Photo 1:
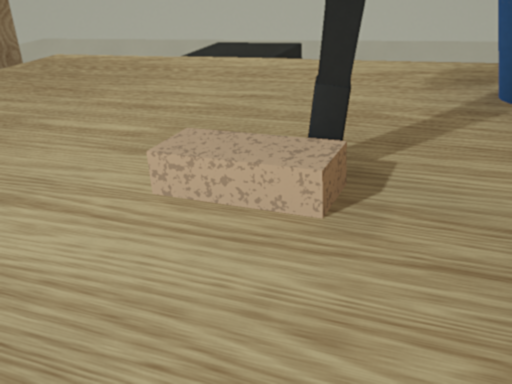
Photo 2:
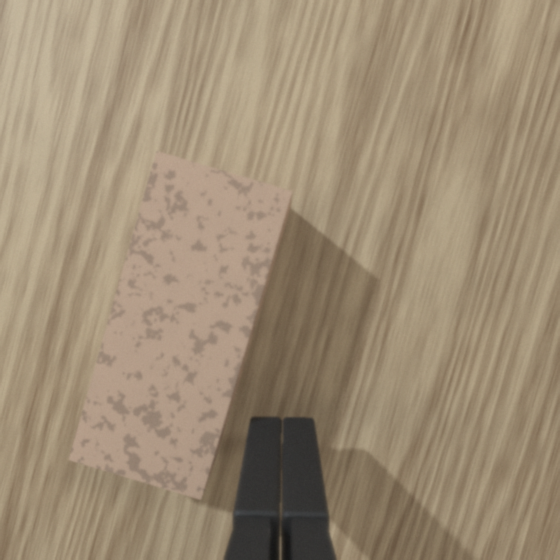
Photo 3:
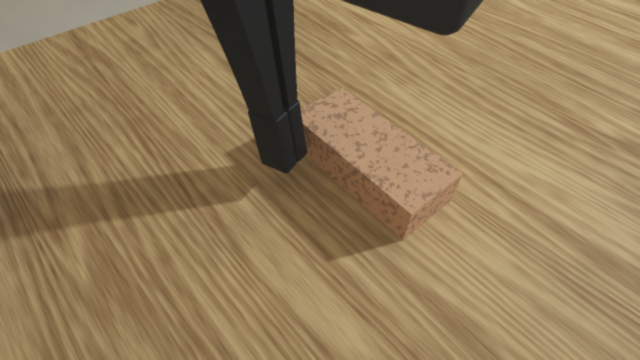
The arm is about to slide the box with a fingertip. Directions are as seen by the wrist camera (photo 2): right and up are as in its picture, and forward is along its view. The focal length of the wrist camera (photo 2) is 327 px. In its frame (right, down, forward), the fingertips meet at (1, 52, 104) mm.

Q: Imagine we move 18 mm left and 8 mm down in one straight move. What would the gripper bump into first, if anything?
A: The box

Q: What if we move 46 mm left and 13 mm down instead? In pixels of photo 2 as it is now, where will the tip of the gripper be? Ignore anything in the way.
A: (138, 482)

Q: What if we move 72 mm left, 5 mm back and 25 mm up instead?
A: (45, 367)
